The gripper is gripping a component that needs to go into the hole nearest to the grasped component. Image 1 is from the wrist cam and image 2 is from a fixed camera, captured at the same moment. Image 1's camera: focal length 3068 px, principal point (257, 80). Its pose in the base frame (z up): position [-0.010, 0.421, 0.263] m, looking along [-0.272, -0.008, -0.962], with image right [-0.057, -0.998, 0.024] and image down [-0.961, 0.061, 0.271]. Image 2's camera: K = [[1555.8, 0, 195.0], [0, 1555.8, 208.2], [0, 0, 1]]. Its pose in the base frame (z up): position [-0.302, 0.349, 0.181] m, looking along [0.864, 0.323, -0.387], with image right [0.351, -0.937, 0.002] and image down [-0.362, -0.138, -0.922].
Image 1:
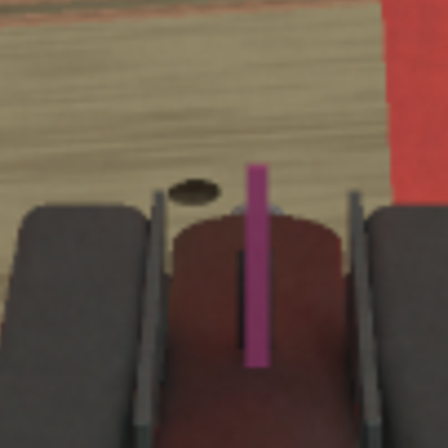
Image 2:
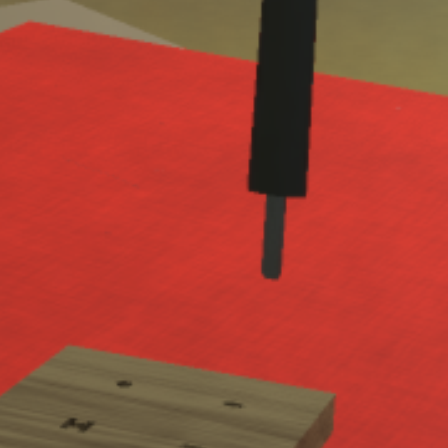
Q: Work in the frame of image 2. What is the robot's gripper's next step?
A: Tilt the component's back end 3° toward the camera, pivoting on its tip. Turn it 3° counterclockwise, as seen from its back end. Shift the component 5 mm left and 1 mm toward the camera. Then slide it straight in.

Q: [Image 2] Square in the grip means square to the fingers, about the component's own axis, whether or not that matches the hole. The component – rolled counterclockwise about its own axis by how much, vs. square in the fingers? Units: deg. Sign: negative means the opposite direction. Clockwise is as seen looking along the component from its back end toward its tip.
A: 0
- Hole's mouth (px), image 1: (194, 193)
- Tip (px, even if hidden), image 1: (257, 212)
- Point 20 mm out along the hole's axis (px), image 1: (193, 245)
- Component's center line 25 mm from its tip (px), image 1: (257, 268)
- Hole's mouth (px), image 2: (233, 404)
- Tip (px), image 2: (270, 278)
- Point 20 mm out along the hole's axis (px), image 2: (240, 294)
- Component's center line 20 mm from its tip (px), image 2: (278, 162)
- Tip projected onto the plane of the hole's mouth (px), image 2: (262, 404)
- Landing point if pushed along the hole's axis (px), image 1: (252, 155)

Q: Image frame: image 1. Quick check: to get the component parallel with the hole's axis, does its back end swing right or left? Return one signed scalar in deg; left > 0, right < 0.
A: -1

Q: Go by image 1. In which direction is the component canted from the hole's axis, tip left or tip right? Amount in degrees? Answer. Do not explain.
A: Right, 1°

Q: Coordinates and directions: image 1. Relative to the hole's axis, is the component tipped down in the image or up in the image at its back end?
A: Up

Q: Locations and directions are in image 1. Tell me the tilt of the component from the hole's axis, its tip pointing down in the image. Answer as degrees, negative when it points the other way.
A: 3
